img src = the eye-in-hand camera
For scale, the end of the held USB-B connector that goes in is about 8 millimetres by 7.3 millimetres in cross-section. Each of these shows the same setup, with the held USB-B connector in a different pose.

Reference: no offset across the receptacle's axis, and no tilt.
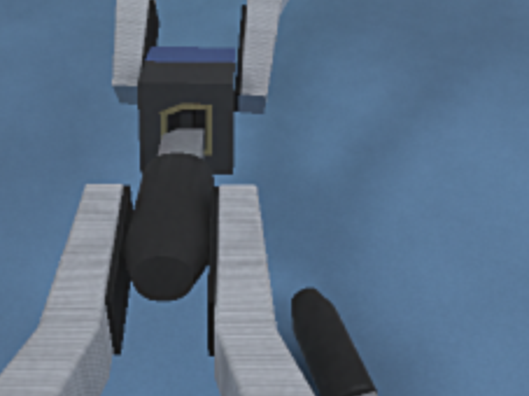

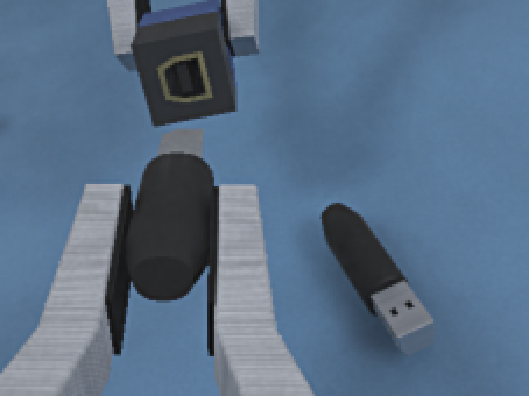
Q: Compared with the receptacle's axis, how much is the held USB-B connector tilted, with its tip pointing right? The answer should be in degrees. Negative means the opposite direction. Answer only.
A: 1
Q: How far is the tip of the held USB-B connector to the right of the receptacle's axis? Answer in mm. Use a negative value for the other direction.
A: 1.7
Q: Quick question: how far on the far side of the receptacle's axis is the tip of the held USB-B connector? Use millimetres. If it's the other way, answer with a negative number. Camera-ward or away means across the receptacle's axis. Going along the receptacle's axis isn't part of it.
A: 3.1
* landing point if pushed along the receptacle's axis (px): (190, 94)
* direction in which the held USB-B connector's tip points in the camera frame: [-0.01, -0.37, 0.93]
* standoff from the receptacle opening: 25.6 mm
